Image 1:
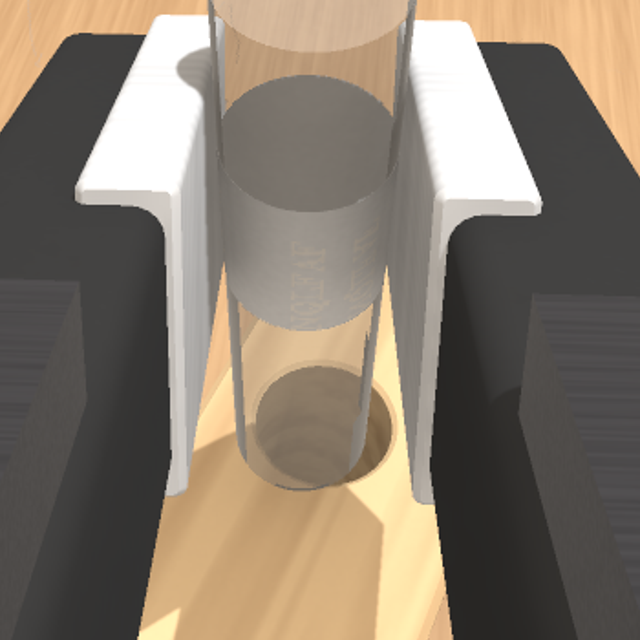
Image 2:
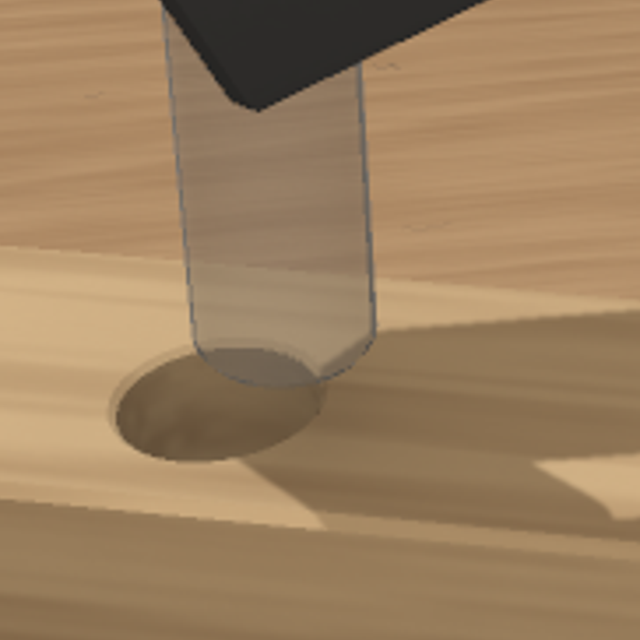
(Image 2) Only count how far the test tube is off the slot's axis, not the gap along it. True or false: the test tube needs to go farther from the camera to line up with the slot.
True
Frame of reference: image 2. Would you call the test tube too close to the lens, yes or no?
Yes
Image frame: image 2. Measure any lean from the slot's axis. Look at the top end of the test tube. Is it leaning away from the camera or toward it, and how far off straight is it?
Toward the camera, 3.4 degrees
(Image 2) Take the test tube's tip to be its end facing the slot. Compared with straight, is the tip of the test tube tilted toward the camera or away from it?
The tip is tilted 3.4° away from the camera.
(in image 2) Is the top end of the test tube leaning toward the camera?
Yes
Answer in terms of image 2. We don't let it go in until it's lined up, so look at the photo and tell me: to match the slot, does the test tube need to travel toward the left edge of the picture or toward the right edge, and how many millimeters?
Toward the left edge, 6.2 mm
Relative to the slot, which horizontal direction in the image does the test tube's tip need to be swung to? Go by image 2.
Right
